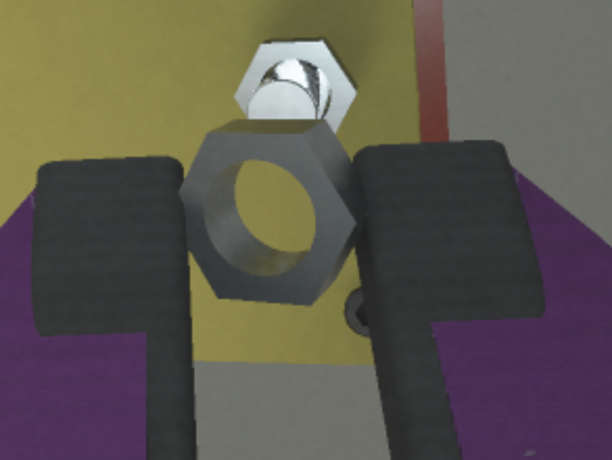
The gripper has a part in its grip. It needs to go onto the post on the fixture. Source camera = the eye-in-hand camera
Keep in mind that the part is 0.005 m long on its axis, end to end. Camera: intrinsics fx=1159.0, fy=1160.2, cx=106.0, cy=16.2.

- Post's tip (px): (281, 114)
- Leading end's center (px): (286, 197)
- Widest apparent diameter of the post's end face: 72 px
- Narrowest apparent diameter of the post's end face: 70 px
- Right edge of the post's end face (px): (317, 116)
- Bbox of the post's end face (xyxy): [246, 79, 317, 150]
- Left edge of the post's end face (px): (245, 113)
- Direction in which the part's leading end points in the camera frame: [0.45, -0.09, 0.89]
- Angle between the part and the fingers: 43 degrees

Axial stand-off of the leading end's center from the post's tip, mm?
Hard to tell when looking along the axis: about 18 to 29 mm. A look from the side would help.
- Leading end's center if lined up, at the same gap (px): (241, 175)
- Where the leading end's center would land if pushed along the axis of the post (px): (315, 130)
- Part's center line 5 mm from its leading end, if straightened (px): (278, 217)

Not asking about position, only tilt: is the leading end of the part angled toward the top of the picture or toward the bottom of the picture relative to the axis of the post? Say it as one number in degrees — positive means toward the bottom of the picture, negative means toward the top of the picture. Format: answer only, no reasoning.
-1

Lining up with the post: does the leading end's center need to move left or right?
Left

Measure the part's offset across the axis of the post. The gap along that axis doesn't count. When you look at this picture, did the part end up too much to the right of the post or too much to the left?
right

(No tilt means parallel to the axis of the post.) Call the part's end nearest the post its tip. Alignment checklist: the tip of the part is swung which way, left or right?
right

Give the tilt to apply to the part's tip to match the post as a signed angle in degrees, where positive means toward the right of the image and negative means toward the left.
-13°

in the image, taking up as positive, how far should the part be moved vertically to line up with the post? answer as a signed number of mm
+1.2 mm

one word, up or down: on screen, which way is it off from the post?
down
